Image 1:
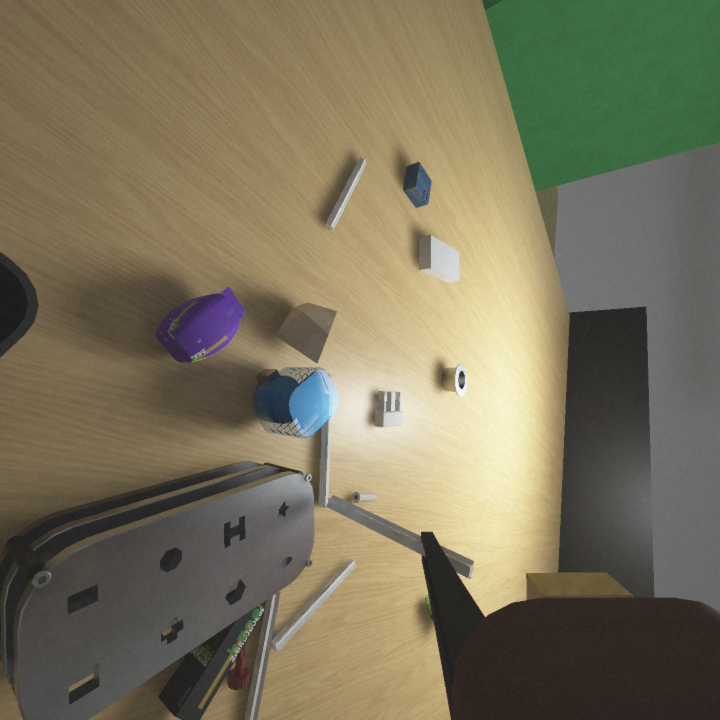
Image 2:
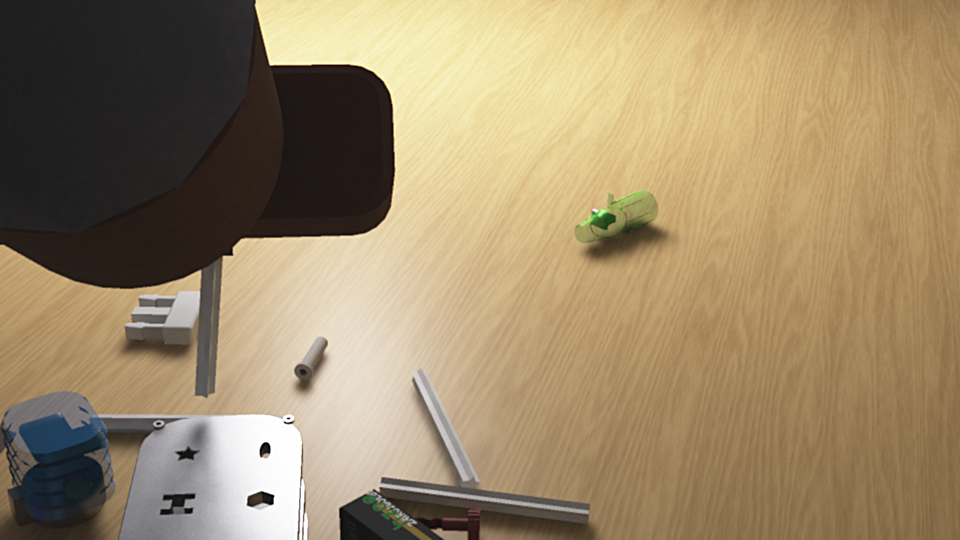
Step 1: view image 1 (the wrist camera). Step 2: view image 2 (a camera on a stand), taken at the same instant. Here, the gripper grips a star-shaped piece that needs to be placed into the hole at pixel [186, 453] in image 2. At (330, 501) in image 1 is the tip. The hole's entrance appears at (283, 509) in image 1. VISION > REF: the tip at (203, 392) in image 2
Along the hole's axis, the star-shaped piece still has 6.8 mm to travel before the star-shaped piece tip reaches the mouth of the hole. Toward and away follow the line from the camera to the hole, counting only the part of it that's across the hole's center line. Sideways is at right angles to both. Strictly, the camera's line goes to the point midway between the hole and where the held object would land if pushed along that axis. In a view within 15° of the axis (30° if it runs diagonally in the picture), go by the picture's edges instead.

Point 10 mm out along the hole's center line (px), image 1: (296, 514)
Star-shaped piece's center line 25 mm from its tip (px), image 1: (364, 518)
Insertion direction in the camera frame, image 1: [-0.80, 0.01, 0.60]
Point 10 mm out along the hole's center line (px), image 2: (184, 431)
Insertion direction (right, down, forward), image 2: [-0.02, 0.88, 0.48]
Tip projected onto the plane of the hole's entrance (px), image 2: (205, 407)
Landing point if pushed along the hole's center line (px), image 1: (321, 499)

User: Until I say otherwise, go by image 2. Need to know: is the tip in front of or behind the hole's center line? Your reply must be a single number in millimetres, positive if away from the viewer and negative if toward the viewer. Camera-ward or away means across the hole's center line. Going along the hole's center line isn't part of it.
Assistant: 28.6

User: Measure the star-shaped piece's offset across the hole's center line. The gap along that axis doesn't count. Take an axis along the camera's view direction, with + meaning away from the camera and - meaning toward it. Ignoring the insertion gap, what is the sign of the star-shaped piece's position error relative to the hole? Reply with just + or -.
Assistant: +

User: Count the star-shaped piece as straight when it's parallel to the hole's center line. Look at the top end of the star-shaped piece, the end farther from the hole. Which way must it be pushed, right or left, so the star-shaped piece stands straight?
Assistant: Left

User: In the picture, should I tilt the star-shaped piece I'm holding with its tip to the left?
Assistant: No

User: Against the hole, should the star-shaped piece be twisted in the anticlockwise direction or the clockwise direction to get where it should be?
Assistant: anticlockwise

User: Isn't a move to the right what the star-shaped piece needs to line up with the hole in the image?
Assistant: No

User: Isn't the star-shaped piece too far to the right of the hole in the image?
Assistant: Yes

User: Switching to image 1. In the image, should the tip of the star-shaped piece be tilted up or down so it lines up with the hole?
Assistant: down

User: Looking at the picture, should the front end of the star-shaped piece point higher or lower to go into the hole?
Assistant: lower

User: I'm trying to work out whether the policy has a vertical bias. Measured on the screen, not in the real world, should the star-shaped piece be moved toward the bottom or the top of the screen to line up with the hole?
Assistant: Bottom

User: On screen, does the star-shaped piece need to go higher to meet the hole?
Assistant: No

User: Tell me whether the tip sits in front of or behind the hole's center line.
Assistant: Behind

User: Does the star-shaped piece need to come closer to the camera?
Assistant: Yes.
